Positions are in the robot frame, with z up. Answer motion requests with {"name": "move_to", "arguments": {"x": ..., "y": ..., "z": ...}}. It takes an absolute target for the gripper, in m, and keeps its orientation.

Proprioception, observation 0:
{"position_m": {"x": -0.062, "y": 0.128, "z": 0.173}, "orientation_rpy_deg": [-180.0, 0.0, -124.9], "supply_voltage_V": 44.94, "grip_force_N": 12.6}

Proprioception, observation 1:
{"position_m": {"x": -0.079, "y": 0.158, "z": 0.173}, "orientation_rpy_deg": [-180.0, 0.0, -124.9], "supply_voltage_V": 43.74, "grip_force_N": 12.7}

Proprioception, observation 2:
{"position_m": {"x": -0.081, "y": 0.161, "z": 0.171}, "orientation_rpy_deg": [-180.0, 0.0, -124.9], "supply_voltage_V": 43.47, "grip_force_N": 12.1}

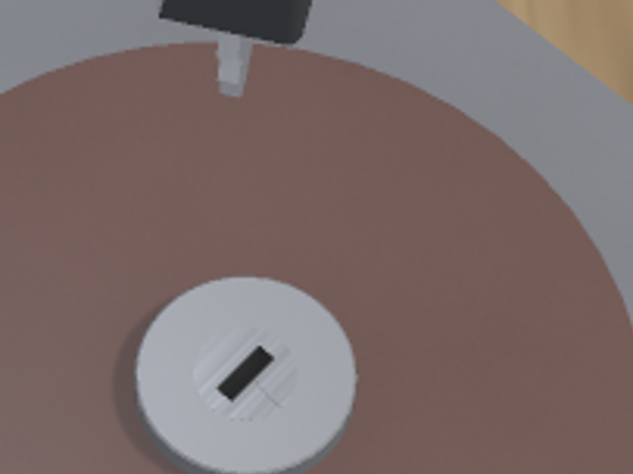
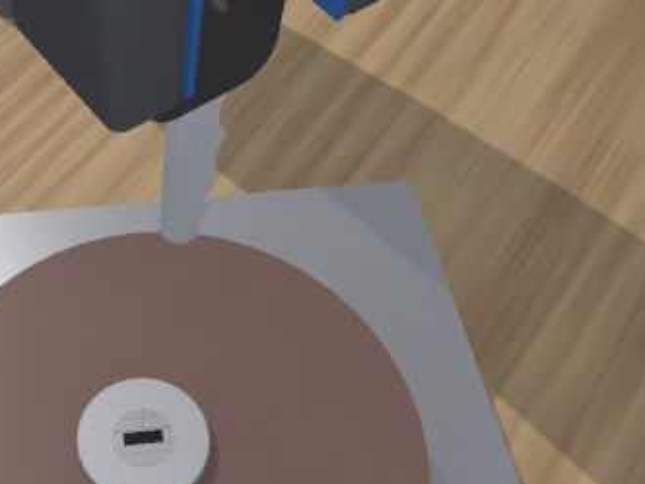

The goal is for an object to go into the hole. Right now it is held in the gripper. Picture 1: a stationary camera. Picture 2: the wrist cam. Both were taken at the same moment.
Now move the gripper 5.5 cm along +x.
{"name": "move_to", "arguments": {"x": -0.026, "y": 0.161, "z": 0.171}}
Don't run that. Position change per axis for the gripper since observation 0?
{"x": -0.019, "y": 0.033, "z": -0.002}
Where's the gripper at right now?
{"x": -0.081, "y": 0.161, "z": 0.171}
